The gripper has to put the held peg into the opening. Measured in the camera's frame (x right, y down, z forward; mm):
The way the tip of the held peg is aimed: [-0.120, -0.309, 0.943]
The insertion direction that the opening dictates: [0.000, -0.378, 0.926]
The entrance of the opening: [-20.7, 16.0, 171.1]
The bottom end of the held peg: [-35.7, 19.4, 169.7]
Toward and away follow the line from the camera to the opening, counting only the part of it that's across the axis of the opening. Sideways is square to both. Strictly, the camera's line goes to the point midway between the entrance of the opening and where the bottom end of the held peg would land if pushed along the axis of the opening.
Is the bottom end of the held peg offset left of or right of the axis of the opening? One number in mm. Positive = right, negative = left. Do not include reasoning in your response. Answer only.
-13
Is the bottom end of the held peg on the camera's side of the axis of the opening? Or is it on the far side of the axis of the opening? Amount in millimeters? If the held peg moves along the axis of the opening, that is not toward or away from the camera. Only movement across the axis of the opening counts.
Far side, 7 mm
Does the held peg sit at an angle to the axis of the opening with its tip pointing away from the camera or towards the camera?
Away
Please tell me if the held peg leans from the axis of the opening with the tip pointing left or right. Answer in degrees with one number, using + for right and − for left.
-5
